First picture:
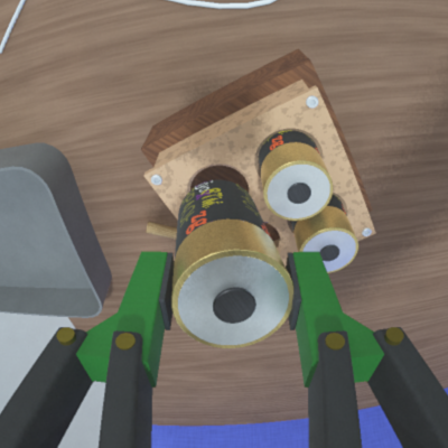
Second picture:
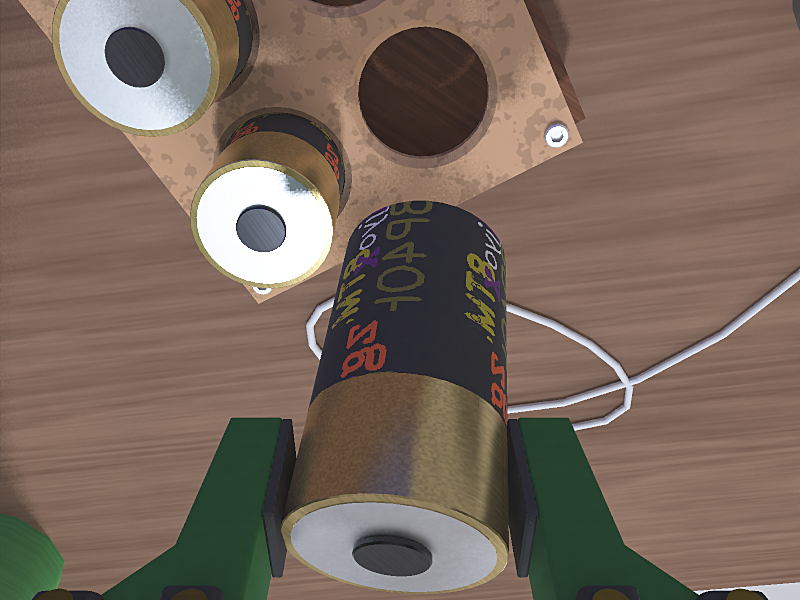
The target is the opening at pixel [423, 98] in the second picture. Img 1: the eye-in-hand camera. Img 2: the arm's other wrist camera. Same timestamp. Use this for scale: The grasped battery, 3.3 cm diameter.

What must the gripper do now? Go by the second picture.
Swing the grasped battery's rear end 7 degrees to the right and 13 degrees toward the viewer, pivoting on its tip. Move the grasped battery 3 mm to the right and 20 mm toward the viewer. Then guide it straight in.
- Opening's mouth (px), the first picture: [219, 193]
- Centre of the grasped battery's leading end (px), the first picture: [217, 217]
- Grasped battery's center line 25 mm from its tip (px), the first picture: [222, 244]
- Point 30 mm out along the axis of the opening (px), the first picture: [218, 225]
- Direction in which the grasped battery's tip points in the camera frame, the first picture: [-0.10, -0.31, 0.95]
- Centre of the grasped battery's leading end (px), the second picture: [425, 263]
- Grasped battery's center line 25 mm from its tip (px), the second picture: [414, 357]
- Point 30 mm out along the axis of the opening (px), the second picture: [427, 136]
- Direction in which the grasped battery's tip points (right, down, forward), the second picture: [0.10, -0.72, 0.69]
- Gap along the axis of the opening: 50 mm
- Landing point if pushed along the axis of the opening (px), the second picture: [419, 173]
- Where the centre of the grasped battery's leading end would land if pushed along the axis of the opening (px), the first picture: [220, 161]
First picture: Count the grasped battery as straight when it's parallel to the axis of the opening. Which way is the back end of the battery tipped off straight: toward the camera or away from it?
The back end is tipped toward the camera.
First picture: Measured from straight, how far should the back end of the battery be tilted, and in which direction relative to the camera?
14°, away from the camera
